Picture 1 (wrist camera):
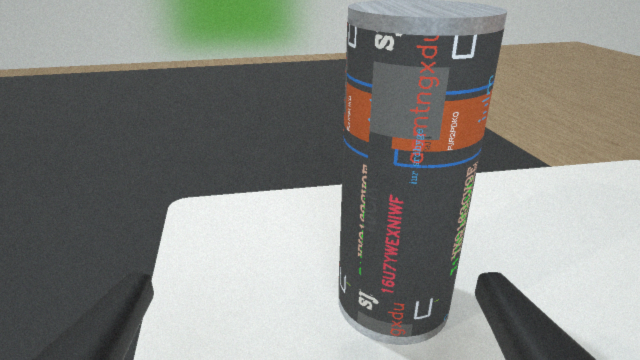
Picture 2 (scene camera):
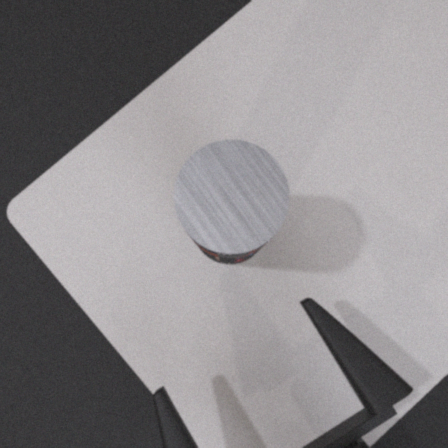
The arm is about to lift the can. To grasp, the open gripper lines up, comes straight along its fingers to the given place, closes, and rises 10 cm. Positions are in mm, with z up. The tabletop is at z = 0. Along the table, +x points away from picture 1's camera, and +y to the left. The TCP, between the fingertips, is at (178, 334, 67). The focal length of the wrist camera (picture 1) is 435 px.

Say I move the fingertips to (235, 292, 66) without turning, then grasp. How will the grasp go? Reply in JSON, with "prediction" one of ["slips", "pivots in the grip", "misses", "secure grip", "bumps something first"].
{"prediction": "secure grip"}
